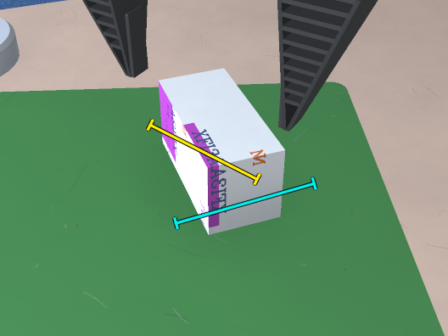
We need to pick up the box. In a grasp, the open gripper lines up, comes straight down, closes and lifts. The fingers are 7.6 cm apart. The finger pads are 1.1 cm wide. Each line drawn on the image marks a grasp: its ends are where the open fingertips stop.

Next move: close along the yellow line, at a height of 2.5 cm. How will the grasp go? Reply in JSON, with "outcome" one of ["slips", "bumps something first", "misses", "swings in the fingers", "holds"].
{"outcome": "bumps something first"}
